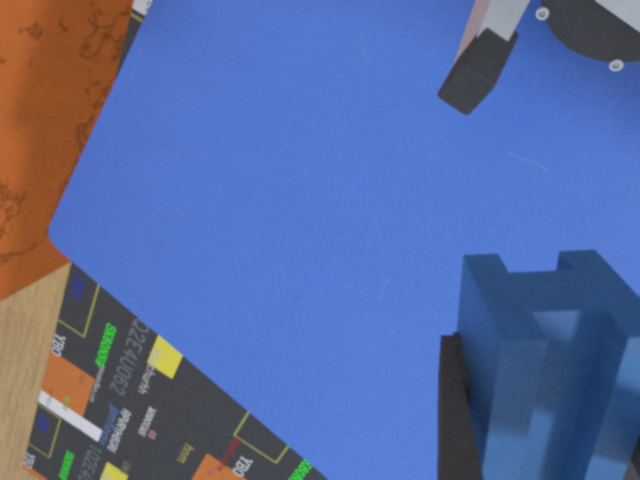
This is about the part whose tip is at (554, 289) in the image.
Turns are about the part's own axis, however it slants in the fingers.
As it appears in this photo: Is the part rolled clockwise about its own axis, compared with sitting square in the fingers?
No
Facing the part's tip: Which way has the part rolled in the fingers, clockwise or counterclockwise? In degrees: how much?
Counterclockwise, 4 deg
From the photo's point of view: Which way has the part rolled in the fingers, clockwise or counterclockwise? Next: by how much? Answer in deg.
Counterclockwise, 4 deg
